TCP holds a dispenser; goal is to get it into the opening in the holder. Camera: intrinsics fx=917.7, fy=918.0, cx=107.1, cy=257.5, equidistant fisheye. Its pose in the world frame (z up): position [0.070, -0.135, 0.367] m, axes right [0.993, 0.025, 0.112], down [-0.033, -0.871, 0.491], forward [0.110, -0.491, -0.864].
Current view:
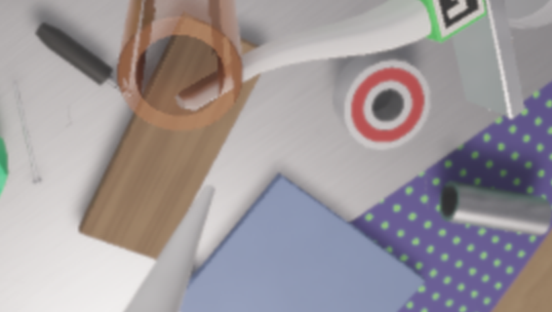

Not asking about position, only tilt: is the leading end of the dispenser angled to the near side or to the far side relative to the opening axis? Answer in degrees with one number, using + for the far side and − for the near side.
1
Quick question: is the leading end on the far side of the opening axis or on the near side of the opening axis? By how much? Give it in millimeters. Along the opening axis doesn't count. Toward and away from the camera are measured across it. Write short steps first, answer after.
Leading end at (209, 189), opening at (179, 76)
Gap along the axis ≈ 29.6 mm
Pushed straight in, it lands at (207, 105)
Its miss has a component of 28.9 px to the far side
Scale that way ≈ 4.76 px/mm
Offset = 28.9 / 4.76 = 6.1 mm
Final answer: 6.1 mm to the far side
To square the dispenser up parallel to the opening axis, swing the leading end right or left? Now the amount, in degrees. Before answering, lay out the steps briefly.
Leading end at (209, 189)
20 mm back along its center line: (177, 259)
If it were straight, that would be at (210, 264)
The difference has a component of 33.2 px left
At about 6.93 px/mm, that's 33.2 / 6.93 = 4.8 mm
Its tail end leans asin(4.8 / 20) = 14° that way, so its leading end points right
Final answer: 14° left
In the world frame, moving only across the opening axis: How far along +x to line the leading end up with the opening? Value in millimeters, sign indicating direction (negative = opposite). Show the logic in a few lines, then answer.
Move right ≈ -5.3 mm, along [0.98, 0.05, 0.20]
Move to the far side ≈ -6.1 mm, along [0.08, -0.99, -0.12]
x: -5.3 × 0.98 + -6.1 × 0.08 = -5.7 mm
Final answer: -5.7
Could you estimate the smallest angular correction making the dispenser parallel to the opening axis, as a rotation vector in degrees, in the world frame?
[0, 14, 2]
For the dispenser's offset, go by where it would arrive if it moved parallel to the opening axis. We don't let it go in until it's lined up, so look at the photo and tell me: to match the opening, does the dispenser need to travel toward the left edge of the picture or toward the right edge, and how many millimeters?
Toward the left edge, 5.3 mm
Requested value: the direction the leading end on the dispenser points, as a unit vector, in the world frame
[0.42, 0.12, -0.90]
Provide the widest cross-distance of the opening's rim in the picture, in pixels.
91
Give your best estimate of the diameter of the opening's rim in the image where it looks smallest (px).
81
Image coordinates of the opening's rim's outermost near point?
(179, 34)
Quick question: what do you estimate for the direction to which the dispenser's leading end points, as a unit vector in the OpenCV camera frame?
[0.32, -0.56, 0.76]
